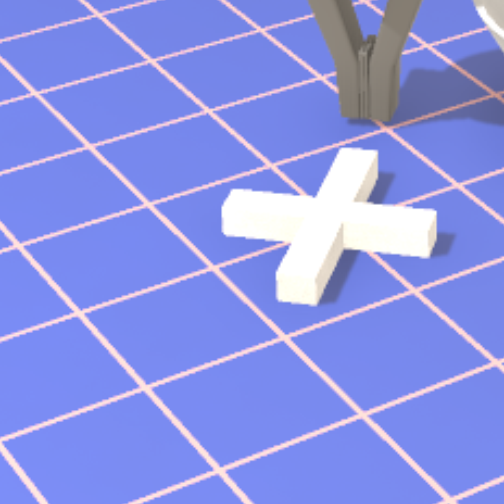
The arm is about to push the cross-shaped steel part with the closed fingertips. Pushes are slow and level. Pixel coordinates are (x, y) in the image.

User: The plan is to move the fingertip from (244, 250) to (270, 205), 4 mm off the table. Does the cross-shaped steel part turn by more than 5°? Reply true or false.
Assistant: true
